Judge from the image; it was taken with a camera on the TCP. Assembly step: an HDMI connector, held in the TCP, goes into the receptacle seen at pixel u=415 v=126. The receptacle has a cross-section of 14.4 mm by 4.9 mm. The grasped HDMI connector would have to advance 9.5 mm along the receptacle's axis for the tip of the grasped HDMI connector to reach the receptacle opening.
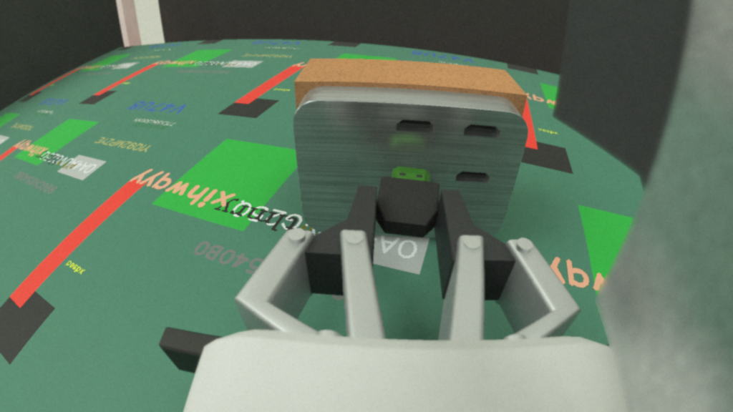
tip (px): [411, 171]
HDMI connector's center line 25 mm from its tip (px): [405, 222]
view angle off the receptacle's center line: 26°
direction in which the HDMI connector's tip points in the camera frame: [0.16, -0.73, 0.66]
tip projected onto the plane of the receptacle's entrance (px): [410, 158]

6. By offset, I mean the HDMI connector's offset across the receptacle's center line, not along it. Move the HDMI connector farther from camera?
No

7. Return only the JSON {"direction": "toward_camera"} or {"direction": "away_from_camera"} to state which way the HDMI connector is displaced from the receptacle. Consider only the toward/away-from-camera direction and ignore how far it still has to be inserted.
{"direction": "away_from_camera"}

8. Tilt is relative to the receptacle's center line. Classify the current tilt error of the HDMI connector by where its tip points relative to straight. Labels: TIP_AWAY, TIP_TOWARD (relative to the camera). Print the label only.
TIP_TOWARD

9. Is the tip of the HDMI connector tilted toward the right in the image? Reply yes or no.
yes

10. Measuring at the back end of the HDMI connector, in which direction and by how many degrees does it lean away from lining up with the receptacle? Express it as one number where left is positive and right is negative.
+7°
